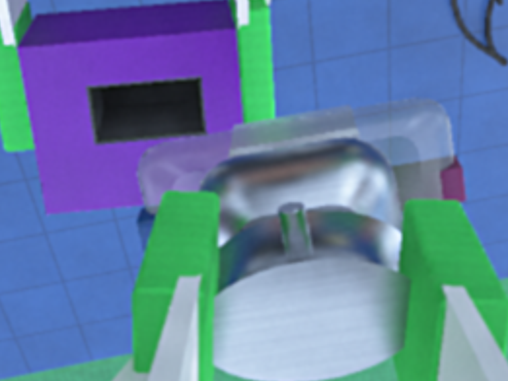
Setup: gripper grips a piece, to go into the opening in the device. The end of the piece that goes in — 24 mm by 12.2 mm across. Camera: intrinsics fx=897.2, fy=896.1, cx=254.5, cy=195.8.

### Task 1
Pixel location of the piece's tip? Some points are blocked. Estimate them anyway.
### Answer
(296,141)

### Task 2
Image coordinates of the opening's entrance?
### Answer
(147,111)

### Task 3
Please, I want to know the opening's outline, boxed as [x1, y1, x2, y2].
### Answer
[88, 78, 204, 142]

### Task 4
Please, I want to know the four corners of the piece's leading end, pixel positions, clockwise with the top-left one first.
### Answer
(236,124), (347,105), (355,158), (247,176)

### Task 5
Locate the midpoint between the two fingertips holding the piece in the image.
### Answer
(307,273)

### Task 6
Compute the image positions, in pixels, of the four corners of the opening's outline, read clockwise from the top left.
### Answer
(88,88), (199,78), (204,132), (96,142)

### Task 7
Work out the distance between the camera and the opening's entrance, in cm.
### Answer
20.5 cm

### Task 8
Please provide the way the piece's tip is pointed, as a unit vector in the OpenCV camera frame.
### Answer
[0.02, -0.37, 0.93]

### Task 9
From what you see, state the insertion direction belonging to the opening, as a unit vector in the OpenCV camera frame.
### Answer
[-0.09, -0.41, 0.91]

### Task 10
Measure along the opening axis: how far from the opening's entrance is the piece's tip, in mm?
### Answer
22.6 mm

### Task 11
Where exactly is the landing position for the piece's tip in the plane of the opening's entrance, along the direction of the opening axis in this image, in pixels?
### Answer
(283,106)

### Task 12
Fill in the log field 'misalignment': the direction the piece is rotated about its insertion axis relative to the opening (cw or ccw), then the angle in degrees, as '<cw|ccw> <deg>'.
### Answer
ccw 7

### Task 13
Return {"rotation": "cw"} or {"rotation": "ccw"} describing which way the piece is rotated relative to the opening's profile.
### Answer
{"rotation": "ccw"}

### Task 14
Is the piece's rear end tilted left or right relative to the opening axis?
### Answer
Left

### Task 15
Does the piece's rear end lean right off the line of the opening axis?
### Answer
No

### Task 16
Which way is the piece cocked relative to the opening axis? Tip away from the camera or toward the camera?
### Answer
Away

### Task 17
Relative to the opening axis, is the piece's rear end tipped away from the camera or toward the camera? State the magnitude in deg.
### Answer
Toward, 3°

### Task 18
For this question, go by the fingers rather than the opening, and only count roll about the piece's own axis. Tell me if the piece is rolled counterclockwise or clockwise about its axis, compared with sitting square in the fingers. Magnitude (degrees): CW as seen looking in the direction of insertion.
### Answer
Counterclockwise, 12°
